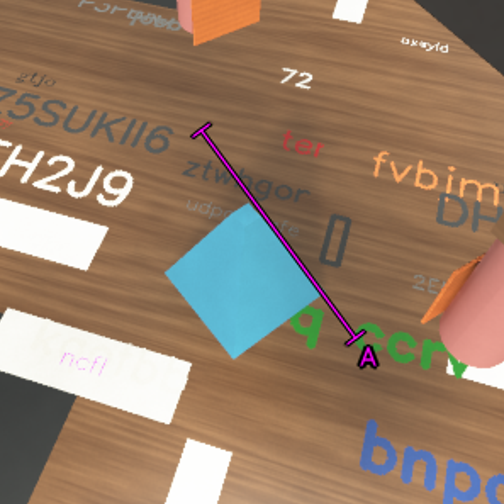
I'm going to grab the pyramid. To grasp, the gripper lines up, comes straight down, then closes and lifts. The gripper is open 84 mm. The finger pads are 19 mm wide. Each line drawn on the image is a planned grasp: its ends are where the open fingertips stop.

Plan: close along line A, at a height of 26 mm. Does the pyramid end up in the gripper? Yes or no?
Yes
